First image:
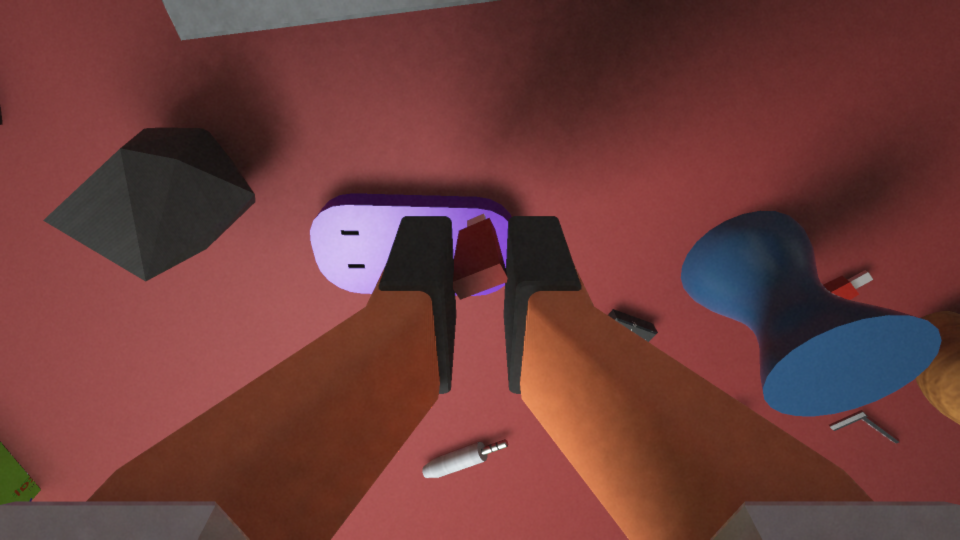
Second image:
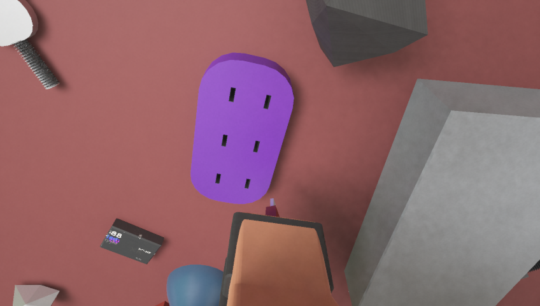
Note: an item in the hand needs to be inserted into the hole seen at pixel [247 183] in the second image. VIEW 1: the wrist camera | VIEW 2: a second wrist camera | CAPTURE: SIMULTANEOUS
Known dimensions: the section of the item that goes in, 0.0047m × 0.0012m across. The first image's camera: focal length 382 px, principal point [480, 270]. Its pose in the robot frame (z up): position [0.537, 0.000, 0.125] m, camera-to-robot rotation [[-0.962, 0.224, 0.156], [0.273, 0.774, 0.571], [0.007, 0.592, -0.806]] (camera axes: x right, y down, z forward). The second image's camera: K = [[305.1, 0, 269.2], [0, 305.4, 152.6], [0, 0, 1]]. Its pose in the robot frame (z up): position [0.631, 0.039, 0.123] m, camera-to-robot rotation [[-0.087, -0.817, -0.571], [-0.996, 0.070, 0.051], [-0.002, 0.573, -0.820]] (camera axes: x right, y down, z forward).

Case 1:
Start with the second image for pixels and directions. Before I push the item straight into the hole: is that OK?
Not yet. Twist the item 26.8° clockwise, as seen from its tail end. Move the item 10.3 mm left and 1.3 mm toward the camera. Then push it straight in.
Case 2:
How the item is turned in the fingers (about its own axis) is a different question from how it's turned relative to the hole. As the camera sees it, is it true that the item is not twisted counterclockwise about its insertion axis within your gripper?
No
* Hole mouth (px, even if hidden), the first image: [477, 236]
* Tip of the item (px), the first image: [476, 218]
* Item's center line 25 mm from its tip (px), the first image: [479, 278]
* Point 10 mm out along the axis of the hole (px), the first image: [477, 255]
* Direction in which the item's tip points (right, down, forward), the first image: [-0.03, -0.59, 0.81]
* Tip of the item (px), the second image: [273, 202]
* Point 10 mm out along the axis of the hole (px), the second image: [245, 201]
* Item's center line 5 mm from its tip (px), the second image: [273, 212]
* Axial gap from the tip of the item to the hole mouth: 8.7 mm
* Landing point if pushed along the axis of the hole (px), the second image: [273, 187]
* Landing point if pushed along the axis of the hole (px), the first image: [476, 203]
